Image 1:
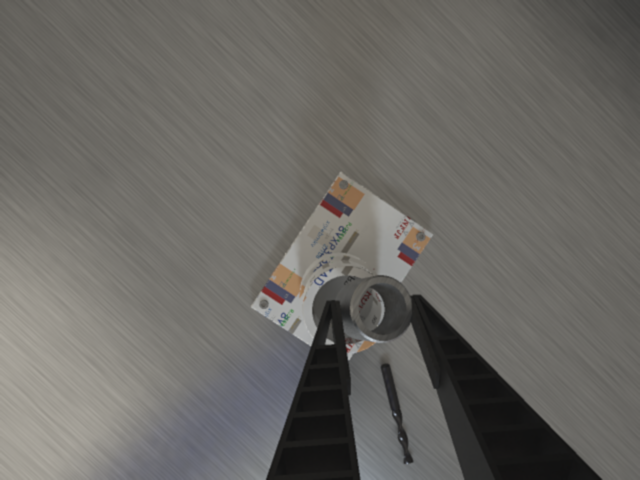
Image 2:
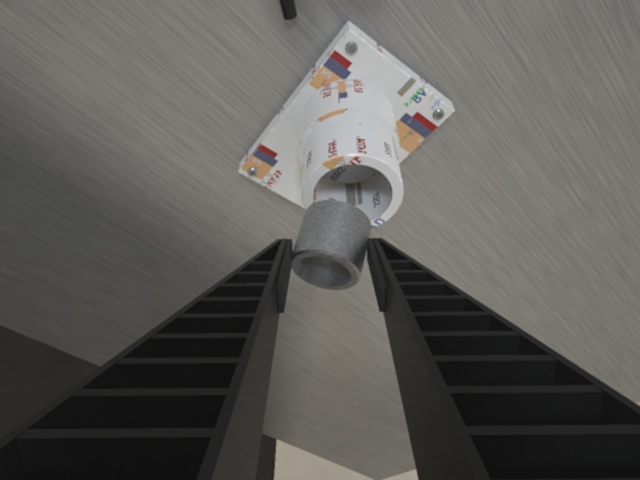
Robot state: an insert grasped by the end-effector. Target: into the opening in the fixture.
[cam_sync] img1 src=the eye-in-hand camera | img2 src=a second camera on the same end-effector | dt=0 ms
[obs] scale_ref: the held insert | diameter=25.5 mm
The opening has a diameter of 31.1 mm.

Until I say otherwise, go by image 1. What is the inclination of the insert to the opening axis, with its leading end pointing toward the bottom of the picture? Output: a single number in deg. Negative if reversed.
11
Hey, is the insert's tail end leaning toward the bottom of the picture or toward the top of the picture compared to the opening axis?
up
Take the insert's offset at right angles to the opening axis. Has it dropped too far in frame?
No
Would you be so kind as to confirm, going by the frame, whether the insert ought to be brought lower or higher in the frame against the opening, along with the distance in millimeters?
Lower, 2.7 mm
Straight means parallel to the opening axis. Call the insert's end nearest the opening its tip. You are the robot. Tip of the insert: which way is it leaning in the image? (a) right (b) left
b
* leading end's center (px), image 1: [362, 309]
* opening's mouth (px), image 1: [346, 310]
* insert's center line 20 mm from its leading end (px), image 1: [380, 308]
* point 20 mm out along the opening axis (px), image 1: [350, 319]
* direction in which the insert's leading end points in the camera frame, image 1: [-0.26, 0.15, 0.95]
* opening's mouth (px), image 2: [352, 196]
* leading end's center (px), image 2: [337, 222]
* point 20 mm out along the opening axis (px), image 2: [355, 232]
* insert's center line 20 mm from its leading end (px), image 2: [325, 266]
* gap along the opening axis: 11.9 mm
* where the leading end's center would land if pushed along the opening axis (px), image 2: [337, 201]
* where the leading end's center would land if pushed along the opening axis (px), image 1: [359, 303]
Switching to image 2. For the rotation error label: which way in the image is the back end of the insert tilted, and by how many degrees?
Left, 14°
